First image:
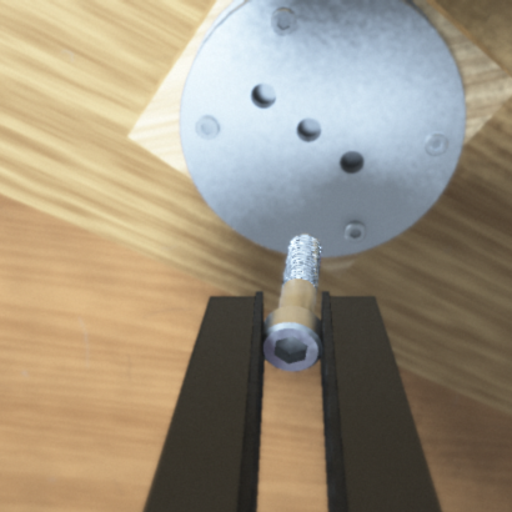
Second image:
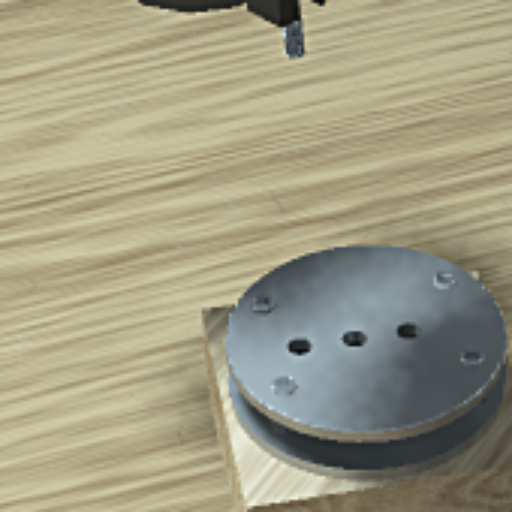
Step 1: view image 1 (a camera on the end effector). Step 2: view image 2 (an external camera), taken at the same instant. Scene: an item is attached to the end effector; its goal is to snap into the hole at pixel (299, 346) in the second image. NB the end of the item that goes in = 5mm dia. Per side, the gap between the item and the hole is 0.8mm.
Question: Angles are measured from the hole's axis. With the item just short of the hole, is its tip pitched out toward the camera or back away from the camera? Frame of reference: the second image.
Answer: Back away from the camera
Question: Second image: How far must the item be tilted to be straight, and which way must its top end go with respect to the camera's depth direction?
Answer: 5 degrees, top end away from the camera
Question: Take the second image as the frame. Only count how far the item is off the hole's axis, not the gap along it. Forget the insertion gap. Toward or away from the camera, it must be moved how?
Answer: Toward the camera
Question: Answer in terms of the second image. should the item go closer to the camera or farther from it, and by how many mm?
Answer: closer to the camera, 10 mm
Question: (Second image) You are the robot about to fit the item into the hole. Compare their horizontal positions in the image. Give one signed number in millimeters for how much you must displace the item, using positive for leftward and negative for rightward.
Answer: +3 mm
